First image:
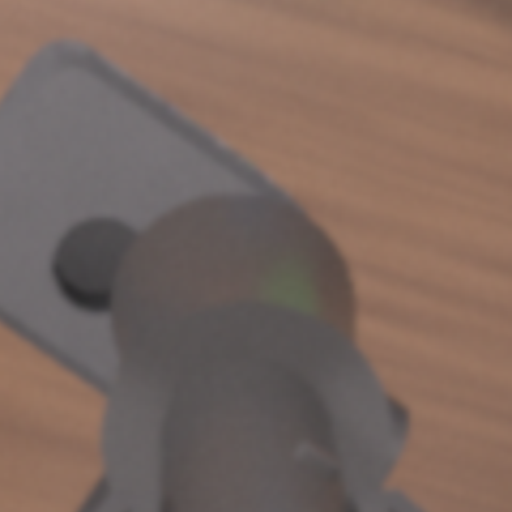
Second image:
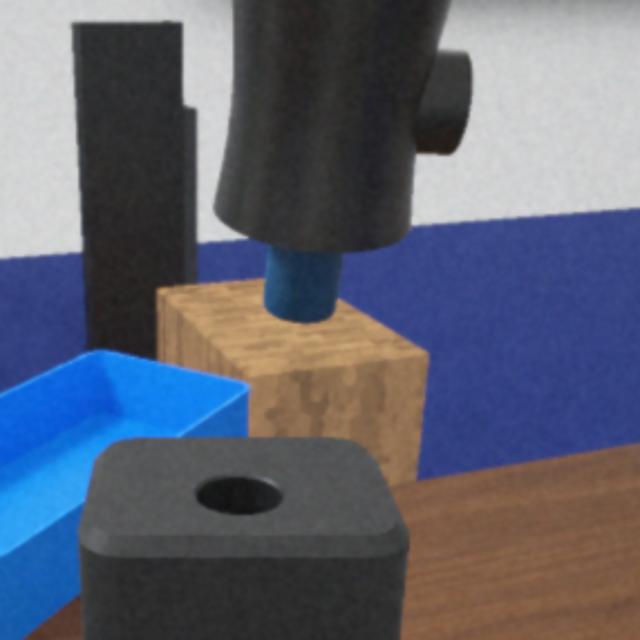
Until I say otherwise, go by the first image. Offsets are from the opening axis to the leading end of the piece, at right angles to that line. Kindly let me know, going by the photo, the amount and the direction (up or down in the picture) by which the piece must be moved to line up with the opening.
Down, 4 mm
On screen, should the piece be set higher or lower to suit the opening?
lower
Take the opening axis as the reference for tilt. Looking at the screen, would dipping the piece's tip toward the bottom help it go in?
Yes
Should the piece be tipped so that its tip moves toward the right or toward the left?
Its tip should move toward the left.
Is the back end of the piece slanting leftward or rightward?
It slants leftward.
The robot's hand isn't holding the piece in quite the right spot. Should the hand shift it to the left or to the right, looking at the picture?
It should shift it to the left.
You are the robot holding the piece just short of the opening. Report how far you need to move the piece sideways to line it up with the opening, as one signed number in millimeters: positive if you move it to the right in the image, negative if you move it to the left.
-13 mm
